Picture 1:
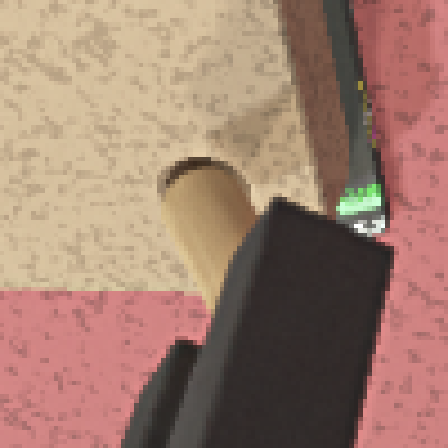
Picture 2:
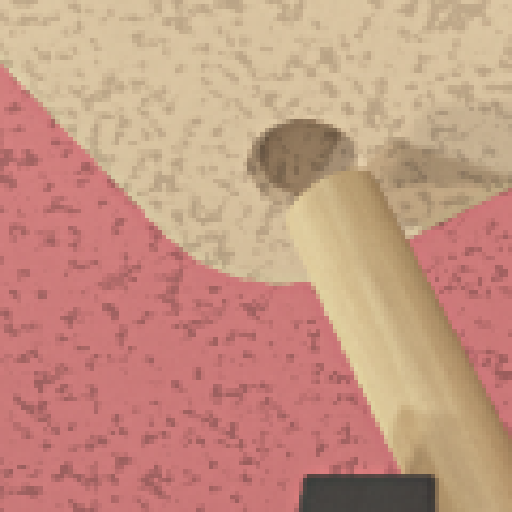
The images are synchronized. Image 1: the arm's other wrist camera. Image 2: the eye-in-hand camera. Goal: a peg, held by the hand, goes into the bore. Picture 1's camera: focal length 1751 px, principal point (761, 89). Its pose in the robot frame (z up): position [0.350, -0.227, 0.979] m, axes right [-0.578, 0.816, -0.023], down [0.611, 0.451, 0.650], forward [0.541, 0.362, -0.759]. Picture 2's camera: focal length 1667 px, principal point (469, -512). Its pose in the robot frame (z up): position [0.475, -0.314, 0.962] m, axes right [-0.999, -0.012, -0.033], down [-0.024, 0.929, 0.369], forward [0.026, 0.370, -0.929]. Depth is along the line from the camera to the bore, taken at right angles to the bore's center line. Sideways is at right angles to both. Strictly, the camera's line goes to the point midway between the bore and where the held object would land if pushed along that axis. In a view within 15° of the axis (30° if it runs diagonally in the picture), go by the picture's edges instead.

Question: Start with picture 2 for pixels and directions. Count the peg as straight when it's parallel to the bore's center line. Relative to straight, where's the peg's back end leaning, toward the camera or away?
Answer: It's leaning away from the camera.
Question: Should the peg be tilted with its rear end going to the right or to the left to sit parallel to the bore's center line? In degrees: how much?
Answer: 33° left
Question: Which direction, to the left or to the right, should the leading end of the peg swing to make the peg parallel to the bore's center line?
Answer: Right
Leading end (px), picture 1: (203, 206)
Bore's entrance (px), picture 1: (207, 192)
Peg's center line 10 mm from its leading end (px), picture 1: (226, 246)
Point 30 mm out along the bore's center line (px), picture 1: (122, 416)
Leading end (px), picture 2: (330, 201)
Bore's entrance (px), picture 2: (307, 166)
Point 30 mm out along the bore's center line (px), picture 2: (256, 476)
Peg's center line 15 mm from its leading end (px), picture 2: (408, 359)
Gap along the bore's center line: 4 mm
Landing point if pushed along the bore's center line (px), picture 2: (336, 164)
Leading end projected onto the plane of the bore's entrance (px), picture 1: (214, 177)
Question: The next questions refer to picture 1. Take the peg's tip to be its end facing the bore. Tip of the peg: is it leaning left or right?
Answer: Left.
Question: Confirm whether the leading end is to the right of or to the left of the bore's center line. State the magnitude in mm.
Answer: 0 mm
